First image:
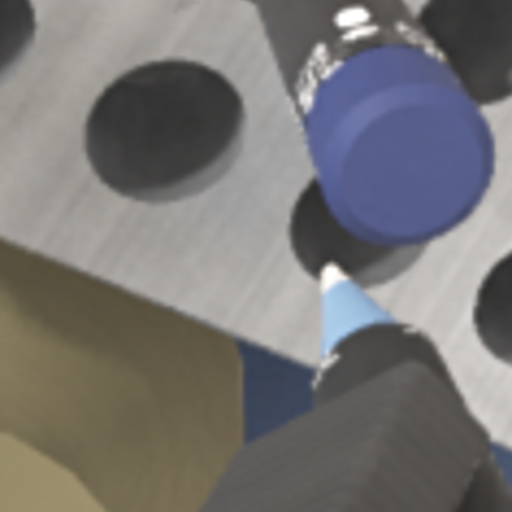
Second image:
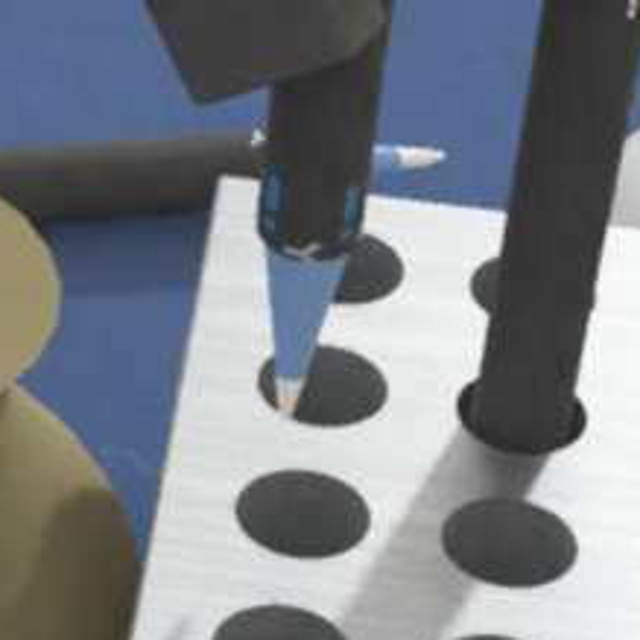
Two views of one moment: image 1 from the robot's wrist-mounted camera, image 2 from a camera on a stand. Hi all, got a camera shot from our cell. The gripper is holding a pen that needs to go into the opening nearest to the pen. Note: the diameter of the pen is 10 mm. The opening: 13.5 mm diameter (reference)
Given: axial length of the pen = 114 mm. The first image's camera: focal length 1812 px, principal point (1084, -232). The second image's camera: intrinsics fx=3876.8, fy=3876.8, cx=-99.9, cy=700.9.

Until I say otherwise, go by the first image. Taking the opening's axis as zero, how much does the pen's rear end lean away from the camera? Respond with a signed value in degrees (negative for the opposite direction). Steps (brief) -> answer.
Leading end at (330, 271)
10 mm back along its center line: (348, 313)
If it were straight, that would be at (343, 310)
The difference has a component of 4.5 px farther from the camera
At about 10.69 px/mm, that's 4.5 / 10.69 = 0.4 mm
Its rear end leans asin(0.4 / 10) = 2° that way, so its leading end points closer to the camera
So: 2

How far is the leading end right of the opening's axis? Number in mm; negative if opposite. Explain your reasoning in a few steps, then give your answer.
Leading end at (330, 271), opening at (364, 221)
Gap along the axis ≈ 9.4 mm
Pushed straight in, it lands at (318, 237)
Its miss has a component of 47.8 px left
Scale that way ≈ 11.37 px/mm
Offset = 47.8 / 11.37 = 4.2 mm
So: -4.2

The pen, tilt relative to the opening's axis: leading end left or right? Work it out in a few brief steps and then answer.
Leading end at (330, 271)
10 mm back along its center line: (348, 313)
If it were straight, that would be at (343, 310)
The difference has a component of 4.1 px right
At about 12.71 px/mm, that's 4.1 / 12.71 = 0.3 mm
Its rear end leans asin(0.3 / 10) = 2° that way, so its leading end points left
So: Left

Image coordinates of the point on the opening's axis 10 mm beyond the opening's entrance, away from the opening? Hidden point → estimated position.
(378, 256)

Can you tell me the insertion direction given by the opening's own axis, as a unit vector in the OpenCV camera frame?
[-0.48, -0.11, 0.87]

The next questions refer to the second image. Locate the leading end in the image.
(285, 416)

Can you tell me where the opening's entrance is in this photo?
(302, 513)

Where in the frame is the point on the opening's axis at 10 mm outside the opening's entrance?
(313, 435)

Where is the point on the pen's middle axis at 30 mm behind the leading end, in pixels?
(315, 176)

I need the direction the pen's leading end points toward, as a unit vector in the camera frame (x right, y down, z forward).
[-0.02, 0.68, 0.73]

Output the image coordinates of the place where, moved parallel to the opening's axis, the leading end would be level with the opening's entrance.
(275, 490)

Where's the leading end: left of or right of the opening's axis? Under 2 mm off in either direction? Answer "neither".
Left

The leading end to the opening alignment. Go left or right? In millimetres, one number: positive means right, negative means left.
3.0
